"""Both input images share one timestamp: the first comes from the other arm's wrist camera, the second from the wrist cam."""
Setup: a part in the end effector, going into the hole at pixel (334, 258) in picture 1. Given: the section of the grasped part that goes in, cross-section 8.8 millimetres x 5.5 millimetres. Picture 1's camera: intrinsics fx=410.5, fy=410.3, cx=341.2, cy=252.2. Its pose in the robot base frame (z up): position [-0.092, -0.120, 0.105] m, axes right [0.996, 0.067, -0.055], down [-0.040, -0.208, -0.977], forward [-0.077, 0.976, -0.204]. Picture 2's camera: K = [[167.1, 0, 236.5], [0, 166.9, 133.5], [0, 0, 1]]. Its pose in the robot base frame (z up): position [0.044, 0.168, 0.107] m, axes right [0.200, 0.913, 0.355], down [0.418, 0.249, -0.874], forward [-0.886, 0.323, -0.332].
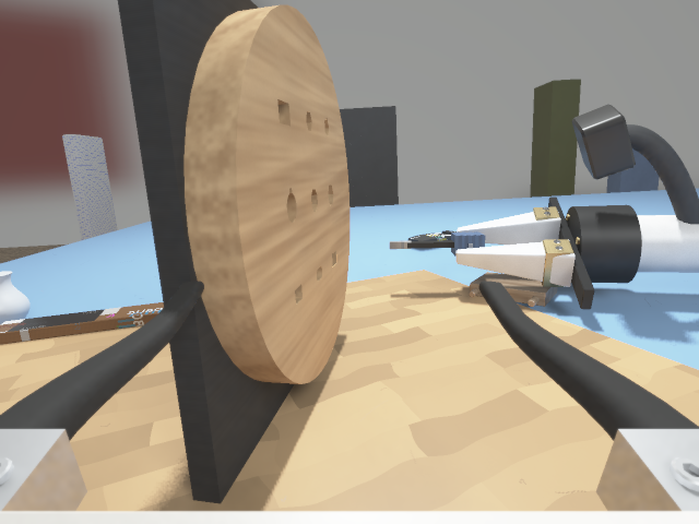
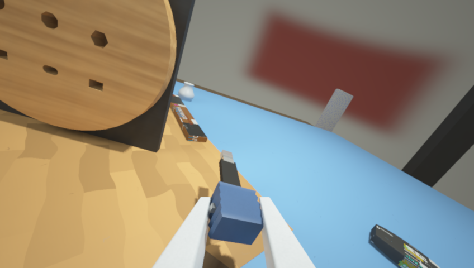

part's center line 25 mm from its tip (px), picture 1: (420, 244)
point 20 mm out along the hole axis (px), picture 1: (371, 258)

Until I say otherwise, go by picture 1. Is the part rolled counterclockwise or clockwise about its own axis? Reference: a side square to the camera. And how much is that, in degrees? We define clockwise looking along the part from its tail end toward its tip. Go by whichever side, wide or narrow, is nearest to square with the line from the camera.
Can't tell exactly from this view: probably between 7 degrees clockwise and 41 degrees counterclockwise. A closer look or another angle would help.
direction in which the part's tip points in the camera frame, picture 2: [-0.14, -0.41, 0.90]

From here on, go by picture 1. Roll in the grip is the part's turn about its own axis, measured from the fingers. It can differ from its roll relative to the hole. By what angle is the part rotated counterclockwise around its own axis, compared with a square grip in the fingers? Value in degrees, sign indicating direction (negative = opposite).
-24
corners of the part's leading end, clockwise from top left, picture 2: (222, 149), (231, 152), (229, 157), (220, 154)
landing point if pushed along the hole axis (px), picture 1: (367, 245)
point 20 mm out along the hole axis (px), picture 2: (75, 88)

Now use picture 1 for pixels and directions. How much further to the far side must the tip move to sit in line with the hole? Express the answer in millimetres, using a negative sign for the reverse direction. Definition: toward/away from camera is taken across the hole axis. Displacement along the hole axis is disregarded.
-116
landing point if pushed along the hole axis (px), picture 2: (225, 144)

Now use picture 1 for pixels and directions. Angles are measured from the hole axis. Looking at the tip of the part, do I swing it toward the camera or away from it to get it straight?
Away
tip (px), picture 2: (225, 153)
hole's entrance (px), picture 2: (95, 85)

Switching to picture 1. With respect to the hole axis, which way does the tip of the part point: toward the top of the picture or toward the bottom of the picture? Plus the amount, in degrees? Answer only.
0 degrees
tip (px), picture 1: (389, 245)
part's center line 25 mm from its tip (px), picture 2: (228, 170)
